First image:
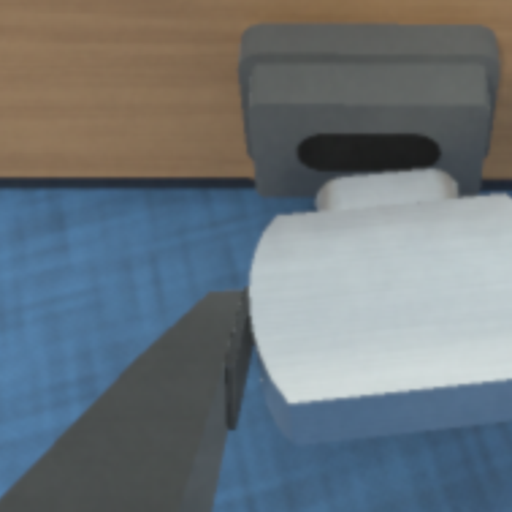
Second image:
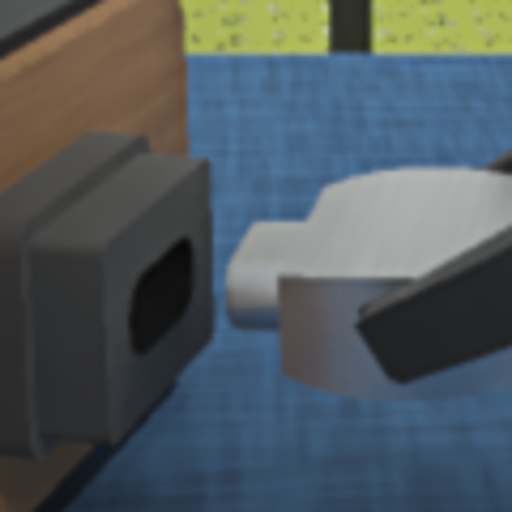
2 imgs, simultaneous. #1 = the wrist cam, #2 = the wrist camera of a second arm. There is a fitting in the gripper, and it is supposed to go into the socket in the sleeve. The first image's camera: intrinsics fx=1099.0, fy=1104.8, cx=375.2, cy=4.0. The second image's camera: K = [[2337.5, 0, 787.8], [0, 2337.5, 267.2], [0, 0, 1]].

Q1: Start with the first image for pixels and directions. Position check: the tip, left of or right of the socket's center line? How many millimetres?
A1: Right, 2 mm
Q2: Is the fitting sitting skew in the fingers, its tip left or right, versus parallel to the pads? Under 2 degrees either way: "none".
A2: Left
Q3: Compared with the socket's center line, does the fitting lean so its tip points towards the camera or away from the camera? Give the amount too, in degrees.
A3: Away, 1 degree
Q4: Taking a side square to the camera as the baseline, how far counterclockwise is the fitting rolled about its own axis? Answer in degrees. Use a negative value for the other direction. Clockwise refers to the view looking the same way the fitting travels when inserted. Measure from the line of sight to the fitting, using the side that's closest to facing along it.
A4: -6
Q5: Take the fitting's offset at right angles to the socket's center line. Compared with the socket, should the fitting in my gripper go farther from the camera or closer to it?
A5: It should go farther from the camera.
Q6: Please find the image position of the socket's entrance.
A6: (368, 153)
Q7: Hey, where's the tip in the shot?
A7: (385, 189)
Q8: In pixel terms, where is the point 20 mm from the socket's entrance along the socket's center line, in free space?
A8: (369, 278)
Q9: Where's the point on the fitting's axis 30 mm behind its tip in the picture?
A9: (418, 400)
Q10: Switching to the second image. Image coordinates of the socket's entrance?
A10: (163, 295)
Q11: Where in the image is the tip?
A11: (243, 274)
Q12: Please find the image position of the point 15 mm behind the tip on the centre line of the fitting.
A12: (388, 276)
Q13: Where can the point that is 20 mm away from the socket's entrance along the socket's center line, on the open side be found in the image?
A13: (353, 310)
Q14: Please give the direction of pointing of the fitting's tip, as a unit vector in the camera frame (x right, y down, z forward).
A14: [-1.00, -0.02, -0.03]
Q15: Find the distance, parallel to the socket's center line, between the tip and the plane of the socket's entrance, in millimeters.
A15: 8 mm
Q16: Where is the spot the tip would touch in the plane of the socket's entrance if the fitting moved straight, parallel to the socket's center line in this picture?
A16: (169, 268)
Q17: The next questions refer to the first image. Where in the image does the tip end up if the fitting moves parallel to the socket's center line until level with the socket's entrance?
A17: (385, 143)
